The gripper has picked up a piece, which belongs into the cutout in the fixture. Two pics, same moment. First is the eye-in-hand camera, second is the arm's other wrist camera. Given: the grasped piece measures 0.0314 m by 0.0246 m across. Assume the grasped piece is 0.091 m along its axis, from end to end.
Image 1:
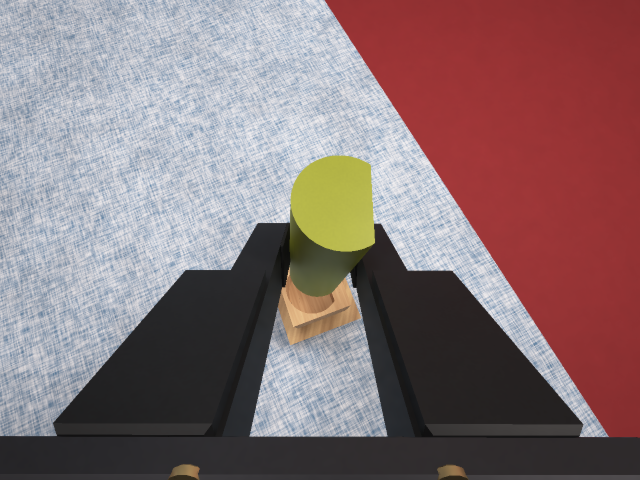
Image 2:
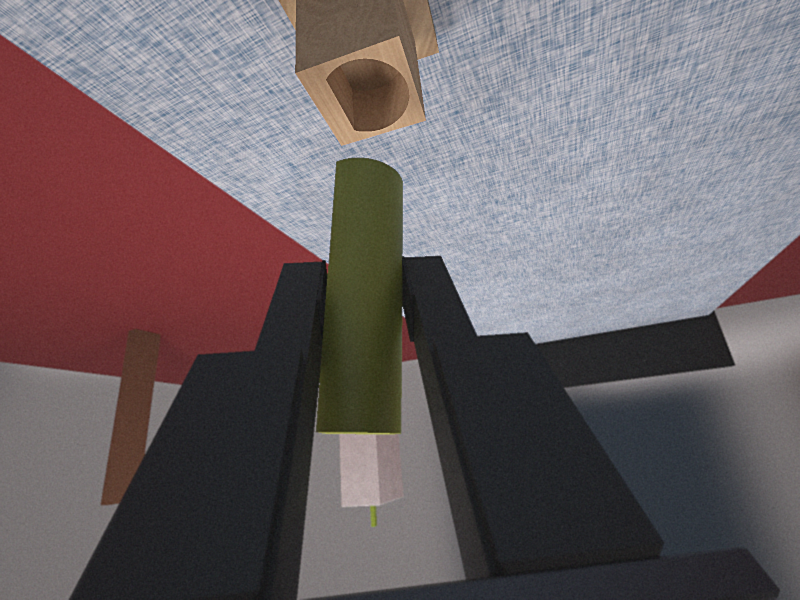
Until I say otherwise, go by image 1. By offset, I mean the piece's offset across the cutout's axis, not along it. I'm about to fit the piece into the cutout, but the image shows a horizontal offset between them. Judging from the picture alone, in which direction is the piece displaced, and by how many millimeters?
Right, 3.6 mm.
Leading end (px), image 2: [362, 184]
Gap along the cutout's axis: 39.0 mm
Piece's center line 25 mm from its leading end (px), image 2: [359, 242]
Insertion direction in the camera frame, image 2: [-0.08, -0.93, 0.35]
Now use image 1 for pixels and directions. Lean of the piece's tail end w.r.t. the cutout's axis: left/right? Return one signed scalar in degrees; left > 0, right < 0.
-5
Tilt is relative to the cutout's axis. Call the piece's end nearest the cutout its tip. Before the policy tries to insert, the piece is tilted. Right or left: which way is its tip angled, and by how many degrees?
Left, 5 degrees
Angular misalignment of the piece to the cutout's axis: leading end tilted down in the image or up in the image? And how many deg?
1° down
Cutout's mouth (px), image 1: [312, 286]
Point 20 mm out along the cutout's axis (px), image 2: [368, 137]
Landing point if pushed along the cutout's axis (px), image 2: [357, 107]
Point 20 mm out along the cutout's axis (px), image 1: [311, 282]
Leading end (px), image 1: [317, 269]
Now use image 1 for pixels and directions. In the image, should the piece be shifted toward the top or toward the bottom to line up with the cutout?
Toward the bottom
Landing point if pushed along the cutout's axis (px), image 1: [317, 280]
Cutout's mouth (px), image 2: [366, 98]
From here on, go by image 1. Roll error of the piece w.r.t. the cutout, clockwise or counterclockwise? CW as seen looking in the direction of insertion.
Clockwise
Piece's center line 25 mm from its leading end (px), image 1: [321, 257]
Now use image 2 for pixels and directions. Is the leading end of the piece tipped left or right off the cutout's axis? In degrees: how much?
5° right
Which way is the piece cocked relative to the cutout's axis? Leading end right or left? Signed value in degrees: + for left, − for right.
-5
